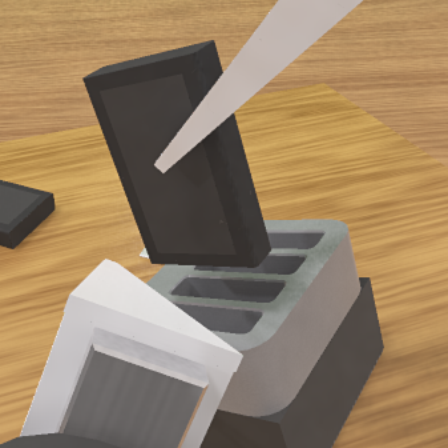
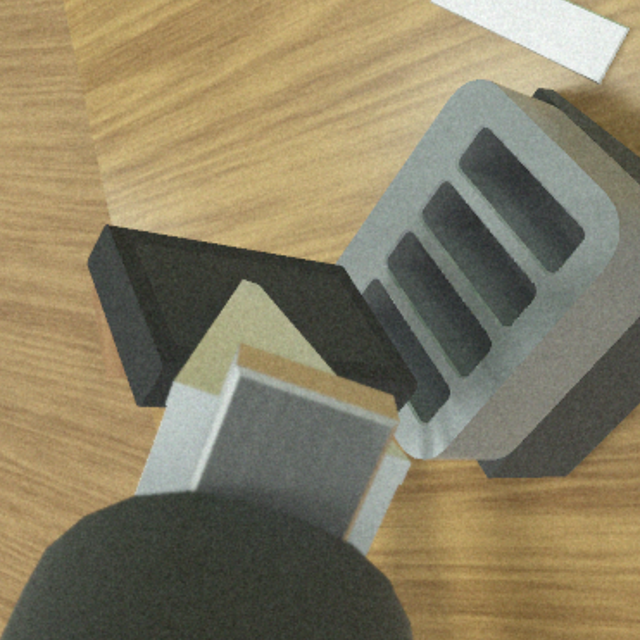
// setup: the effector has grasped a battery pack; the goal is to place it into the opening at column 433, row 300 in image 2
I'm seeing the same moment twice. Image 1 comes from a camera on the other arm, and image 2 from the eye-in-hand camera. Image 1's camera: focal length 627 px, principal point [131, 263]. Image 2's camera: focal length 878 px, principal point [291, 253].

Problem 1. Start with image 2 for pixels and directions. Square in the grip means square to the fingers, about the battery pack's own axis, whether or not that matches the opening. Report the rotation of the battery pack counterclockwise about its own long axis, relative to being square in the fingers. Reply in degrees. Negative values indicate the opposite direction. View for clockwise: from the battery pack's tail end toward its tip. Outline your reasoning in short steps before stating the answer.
Across its tip, its midline runs from [353, 354] to [378, 320]
Square in the fingers, that would run from [356, 358] to [374, 316]
So it's rolled about 17° clockwise
So: -17
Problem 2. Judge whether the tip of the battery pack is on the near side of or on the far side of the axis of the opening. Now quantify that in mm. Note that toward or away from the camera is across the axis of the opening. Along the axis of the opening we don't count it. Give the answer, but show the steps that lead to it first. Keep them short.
Image 2: tip at [365, 337], opening at [433, 300]
Image 1: tip at [208, 256], opening at [224, 287]
Let g be the gap along the axis, d the offset away from image 2's camera, and s the offset downward in image 2
s ≈ 12.3 mm
In image 2 it looks 15.9 mm out along the axis: 0.69 g + 0.72 d - 0.03 s = 15.9
In image 1 it looks -2.2 mm across the axis (right is positive): -1.0 d + 0.01 s = -2.2
Solving: g = 21.2 mm, d = 2.3 mm
So: far side, 2.3 mm
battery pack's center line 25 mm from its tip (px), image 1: [187, 193]
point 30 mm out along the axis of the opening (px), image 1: [202, 219]
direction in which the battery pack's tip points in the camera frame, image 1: [0.33, 0.85, 0.42]
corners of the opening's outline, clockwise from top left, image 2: [407, 227], [492, 344], [462, 380], [382, 262]
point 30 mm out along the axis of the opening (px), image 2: [352, 287]
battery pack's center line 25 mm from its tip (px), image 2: [290, 328]
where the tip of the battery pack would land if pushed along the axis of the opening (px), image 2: [421, 343]
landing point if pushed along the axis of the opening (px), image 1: [224, 305]
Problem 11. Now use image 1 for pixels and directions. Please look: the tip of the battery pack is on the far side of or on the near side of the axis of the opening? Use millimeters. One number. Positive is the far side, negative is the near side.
-12.4
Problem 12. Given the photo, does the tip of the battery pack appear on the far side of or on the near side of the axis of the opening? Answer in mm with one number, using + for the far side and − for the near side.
-12.4
